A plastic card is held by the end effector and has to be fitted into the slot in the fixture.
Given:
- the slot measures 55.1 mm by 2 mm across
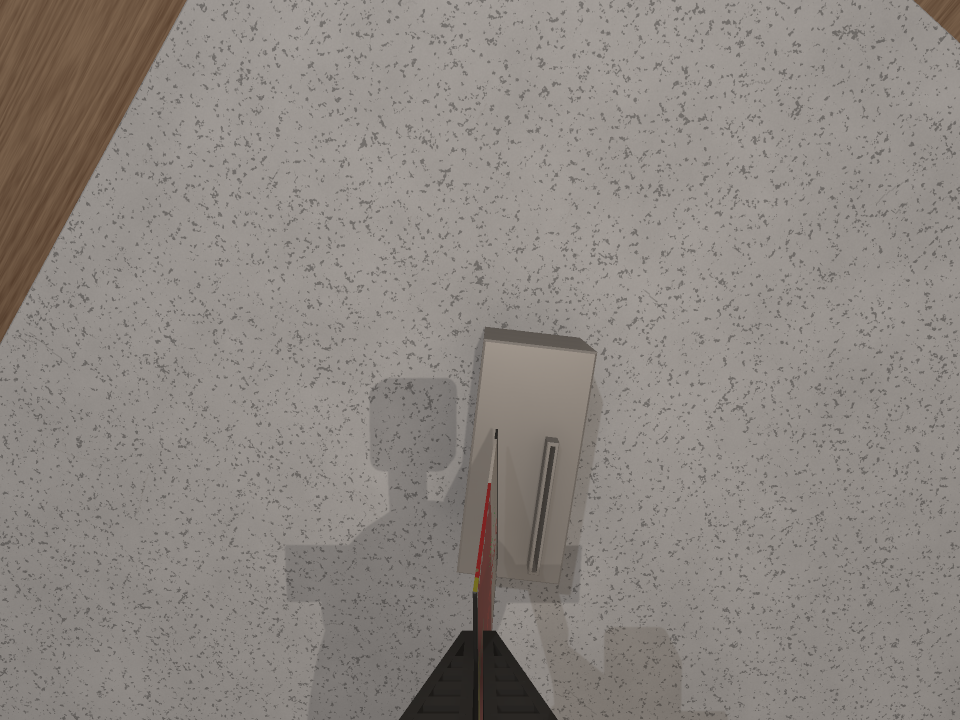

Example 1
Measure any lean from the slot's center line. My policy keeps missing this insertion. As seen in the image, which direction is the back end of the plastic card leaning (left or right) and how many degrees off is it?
Left, 4 degrees
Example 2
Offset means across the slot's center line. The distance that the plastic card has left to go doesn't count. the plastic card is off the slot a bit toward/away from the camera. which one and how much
toward, 12.7 mm
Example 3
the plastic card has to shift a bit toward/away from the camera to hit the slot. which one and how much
away, 12.7 mm
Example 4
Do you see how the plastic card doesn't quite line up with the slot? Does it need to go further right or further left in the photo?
It needs to go further right.
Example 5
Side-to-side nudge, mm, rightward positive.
17.2 mm
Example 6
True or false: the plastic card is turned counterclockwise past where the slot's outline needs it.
True
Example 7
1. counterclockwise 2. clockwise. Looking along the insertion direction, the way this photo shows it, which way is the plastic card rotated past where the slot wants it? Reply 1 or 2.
1
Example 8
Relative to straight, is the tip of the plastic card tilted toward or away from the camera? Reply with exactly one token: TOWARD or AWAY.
TOWARD
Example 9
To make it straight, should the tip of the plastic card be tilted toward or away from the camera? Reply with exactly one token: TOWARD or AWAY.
AWAY
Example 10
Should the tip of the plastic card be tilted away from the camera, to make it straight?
Yes
